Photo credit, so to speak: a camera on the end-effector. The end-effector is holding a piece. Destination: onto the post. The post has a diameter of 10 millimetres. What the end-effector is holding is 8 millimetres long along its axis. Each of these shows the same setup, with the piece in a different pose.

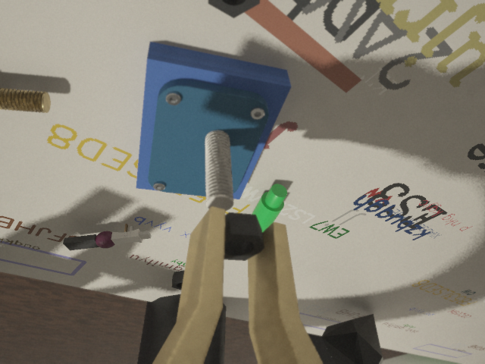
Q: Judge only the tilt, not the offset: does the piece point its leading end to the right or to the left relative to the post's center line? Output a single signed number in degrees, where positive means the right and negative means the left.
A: -1

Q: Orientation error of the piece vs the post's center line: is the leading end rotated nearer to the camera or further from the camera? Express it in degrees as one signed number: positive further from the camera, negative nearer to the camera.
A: 2
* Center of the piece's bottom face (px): [236, 226]
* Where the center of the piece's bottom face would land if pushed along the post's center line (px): [235, 209]
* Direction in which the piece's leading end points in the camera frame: [-0.09, -0.75, 0.65]
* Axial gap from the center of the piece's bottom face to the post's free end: 7 mm

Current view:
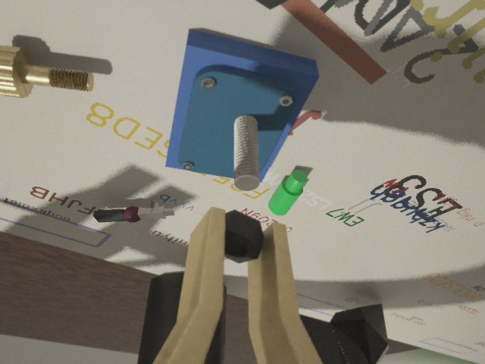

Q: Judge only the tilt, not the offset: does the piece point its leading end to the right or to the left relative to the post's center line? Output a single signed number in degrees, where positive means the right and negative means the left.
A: 19

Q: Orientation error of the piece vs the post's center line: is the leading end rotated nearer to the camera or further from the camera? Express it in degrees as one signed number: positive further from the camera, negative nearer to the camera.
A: 9
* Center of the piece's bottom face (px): [240, 227]
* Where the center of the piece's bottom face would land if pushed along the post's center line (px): [240, 184]
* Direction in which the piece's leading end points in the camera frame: [0.33, -0.67, 0.67]
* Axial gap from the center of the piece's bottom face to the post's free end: 18 mm

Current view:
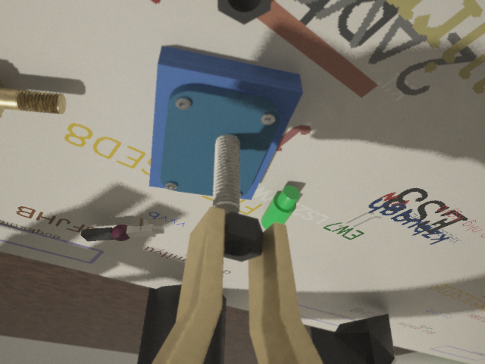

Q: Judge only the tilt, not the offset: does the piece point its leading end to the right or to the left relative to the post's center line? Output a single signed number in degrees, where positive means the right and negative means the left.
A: 8

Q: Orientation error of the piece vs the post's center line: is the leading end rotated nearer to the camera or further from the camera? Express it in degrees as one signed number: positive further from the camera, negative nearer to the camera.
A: 3
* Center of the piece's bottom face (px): [238, 226]
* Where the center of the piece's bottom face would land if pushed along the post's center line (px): [238, 212]
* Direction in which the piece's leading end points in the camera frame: [0.14, -0.76, 0.64]
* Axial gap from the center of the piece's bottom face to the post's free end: 6 mm

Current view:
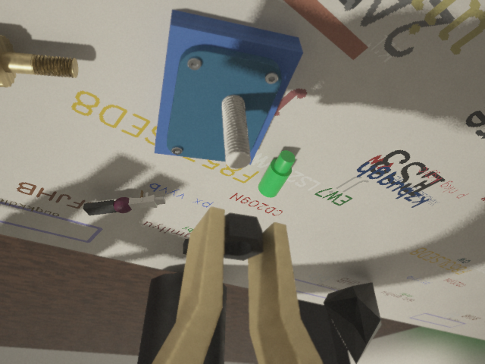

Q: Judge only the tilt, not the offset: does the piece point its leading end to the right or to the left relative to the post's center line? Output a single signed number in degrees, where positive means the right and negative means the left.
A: 4

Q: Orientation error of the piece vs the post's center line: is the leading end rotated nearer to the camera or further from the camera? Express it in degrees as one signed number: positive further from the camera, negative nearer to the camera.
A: 2
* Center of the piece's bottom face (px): [237, 226]
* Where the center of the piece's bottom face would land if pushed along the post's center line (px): [232, 166]
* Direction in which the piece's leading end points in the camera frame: [0.01, -0.79, 0.62]
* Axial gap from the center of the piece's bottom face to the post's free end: 26 mm

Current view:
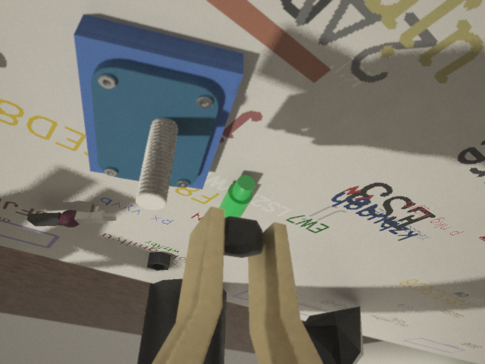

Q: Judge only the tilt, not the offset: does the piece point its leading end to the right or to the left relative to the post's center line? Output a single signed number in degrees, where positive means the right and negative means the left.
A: 2

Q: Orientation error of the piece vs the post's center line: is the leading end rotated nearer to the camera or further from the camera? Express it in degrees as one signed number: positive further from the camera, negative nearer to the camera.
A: -7
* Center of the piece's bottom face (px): [237, 225]
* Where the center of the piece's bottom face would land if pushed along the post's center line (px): [237, 222]
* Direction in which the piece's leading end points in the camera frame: [0.07, -0.88, 0.47]
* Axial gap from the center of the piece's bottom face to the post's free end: 1 mm

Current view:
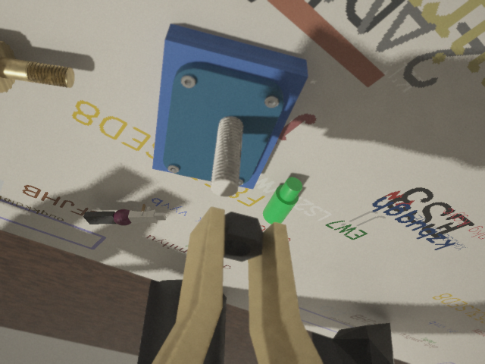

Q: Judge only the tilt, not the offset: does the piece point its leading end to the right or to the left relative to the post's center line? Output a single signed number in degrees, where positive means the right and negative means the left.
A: 3

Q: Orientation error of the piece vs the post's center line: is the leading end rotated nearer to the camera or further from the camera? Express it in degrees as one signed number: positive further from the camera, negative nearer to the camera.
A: 2
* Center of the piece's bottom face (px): [238, 226]
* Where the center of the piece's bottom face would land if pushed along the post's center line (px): [239, 200]
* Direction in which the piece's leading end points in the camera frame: [0.11, -0.76, 0.64]
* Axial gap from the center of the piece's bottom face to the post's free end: 11 mm

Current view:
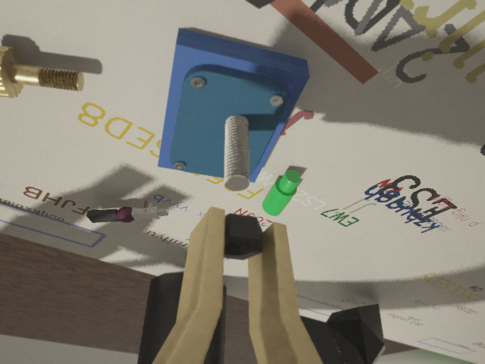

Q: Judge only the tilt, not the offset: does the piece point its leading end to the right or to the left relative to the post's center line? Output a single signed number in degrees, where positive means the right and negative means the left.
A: 0

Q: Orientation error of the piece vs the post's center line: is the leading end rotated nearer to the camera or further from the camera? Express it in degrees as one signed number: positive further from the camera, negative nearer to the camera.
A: 0
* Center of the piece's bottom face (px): [236, 226]
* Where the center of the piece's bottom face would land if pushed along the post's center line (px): [236, 184]
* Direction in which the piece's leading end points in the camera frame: [0.00, -0.80, 0.60]
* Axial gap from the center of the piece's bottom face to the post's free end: 18 mm
